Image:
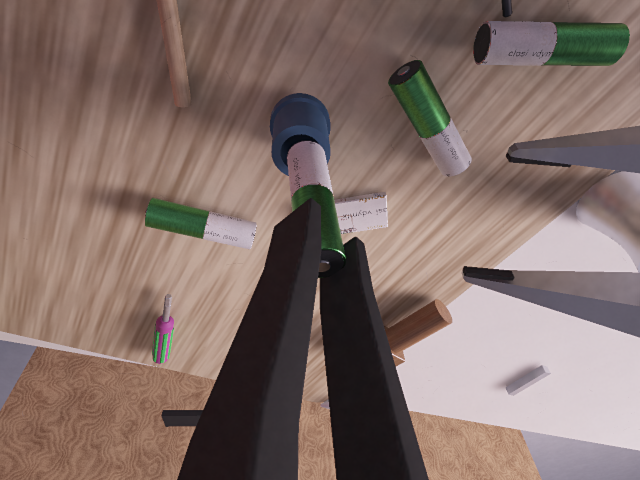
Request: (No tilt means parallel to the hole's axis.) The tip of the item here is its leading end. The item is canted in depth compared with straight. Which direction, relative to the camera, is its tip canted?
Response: Toward the camera
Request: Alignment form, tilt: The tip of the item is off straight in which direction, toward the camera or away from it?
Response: The tip is off straight by 8° toward the camera.
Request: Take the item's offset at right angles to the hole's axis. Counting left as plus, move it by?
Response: 2.4 mm
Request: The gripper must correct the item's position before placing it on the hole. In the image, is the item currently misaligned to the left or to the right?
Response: To the right
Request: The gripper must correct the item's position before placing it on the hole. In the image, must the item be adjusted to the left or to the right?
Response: To the left
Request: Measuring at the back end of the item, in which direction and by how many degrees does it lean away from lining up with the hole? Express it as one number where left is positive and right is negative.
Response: -4°
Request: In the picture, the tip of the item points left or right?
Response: left
